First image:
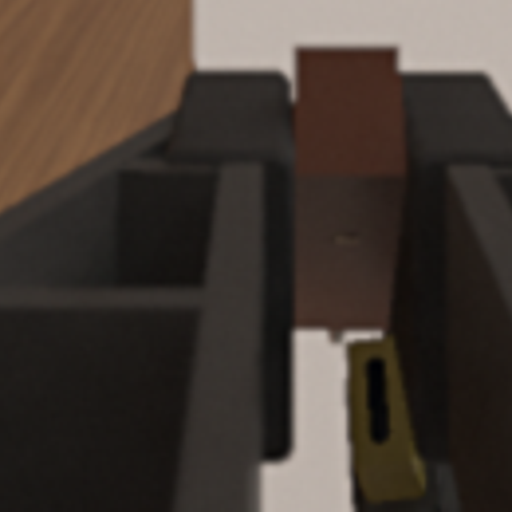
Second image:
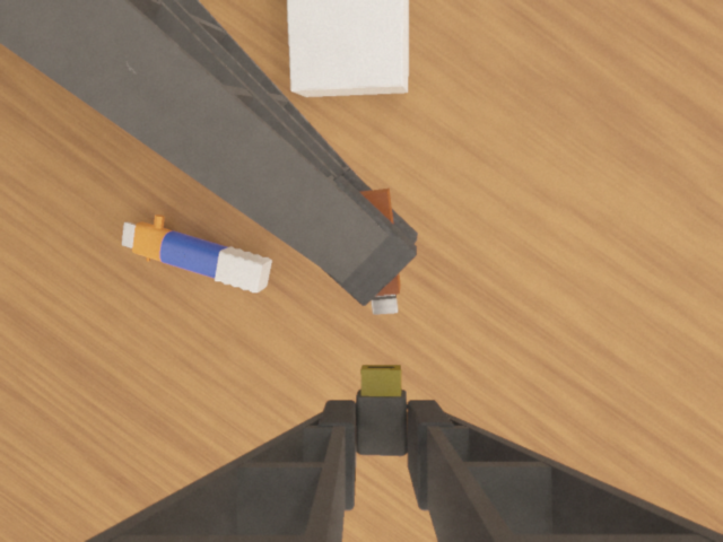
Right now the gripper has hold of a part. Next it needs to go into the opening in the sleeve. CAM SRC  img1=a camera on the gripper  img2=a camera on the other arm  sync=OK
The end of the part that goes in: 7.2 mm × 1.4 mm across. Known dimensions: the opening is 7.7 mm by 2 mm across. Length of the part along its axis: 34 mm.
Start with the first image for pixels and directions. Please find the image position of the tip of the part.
(335, 302)
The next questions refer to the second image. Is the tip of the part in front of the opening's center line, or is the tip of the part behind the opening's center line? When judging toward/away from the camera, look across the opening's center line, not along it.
Behind
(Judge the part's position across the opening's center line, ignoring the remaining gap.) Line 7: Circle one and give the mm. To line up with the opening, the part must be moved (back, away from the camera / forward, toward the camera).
Forward, toward the camera, 0.7 mm
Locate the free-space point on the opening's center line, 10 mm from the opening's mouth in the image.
(380, 332)
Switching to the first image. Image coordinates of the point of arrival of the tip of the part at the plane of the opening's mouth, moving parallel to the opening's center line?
(367, 385)
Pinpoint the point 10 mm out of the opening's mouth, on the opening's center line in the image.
(356, 346)
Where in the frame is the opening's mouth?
(377, 399)
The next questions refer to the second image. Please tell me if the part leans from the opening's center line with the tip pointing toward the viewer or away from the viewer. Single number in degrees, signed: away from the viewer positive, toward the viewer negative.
12
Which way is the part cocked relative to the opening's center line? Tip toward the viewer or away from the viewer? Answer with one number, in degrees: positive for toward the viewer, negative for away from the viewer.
-12
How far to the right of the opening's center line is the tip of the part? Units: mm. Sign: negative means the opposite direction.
1.4
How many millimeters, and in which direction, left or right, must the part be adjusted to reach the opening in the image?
1.4 mm, left
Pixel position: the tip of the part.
(385, 312)
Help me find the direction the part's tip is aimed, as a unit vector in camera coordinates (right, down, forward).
[0.13, 0.95, 0.29]
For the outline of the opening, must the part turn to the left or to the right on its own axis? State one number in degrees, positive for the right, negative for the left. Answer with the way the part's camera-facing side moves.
2
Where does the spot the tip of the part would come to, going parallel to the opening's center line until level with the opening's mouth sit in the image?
(386, 366)
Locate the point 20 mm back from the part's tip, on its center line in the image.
(376, 243)
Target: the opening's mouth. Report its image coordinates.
(381, 367)
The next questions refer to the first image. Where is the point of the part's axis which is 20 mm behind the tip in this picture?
(342, 195)
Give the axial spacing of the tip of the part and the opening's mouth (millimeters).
15.3 mm
